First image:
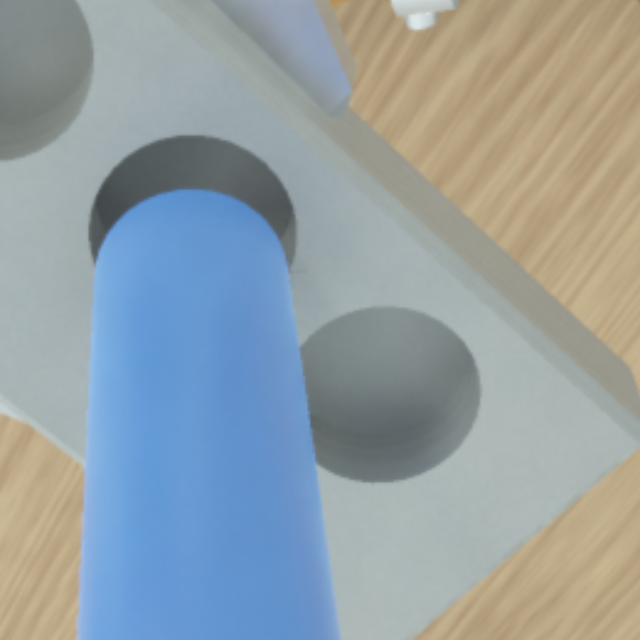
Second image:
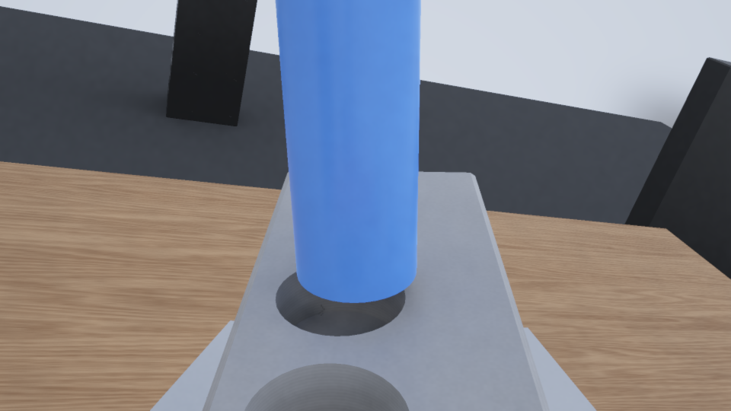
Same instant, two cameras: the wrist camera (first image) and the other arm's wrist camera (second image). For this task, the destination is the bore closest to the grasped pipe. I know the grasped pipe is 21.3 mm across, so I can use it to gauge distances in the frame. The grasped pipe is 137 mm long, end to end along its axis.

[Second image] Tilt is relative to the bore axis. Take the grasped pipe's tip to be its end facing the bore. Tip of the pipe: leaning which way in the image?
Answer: Right
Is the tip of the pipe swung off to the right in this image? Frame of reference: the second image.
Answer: Yes.
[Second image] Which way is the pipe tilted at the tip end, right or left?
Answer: Right
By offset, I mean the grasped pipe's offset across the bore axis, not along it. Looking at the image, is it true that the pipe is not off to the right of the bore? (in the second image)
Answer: No
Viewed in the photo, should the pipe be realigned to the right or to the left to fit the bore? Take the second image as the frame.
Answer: Left
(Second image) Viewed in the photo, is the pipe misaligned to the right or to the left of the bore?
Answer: Right
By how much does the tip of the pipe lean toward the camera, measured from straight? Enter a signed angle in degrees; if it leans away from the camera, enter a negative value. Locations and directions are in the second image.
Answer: 2°
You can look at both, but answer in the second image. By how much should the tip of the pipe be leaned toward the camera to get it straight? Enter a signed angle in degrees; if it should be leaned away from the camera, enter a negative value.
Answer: -2°
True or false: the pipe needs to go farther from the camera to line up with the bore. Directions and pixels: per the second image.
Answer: False
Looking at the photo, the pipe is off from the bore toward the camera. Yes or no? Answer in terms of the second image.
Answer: No
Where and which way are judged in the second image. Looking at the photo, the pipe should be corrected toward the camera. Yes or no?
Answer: Yes
